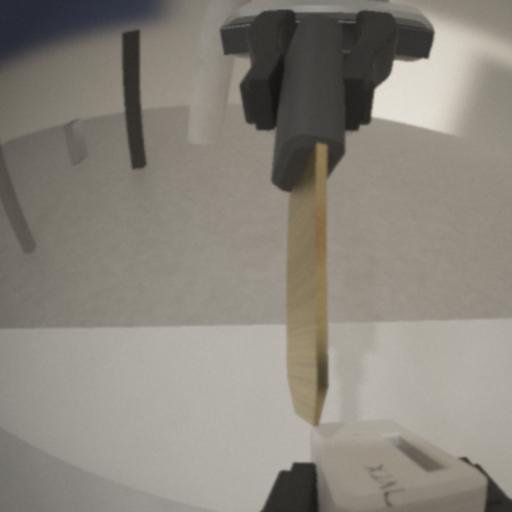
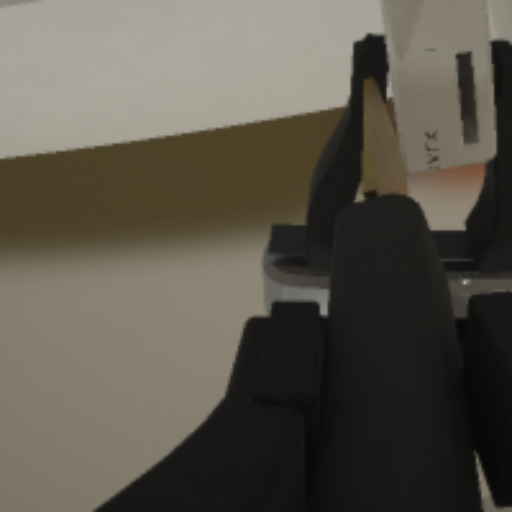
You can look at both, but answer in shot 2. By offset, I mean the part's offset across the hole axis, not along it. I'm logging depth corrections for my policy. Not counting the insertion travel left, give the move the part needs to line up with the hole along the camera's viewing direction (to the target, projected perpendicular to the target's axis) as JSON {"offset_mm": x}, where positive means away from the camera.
{"offset_mm": 6.2}
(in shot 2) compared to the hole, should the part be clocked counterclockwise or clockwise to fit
clockwise
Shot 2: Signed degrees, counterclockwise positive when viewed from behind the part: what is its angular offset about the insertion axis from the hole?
+11
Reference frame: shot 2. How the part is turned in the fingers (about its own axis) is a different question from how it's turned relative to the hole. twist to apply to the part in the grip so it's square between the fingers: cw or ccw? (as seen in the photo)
cw
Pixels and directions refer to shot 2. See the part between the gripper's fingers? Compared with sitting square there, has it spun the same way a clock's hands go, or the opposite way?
It has spun the opposite way to a clock's hands, by 20°.
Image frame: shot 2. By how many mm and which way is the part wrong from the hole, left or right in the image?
20.5 mm left
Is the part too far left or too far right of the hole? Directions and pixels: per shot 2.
left
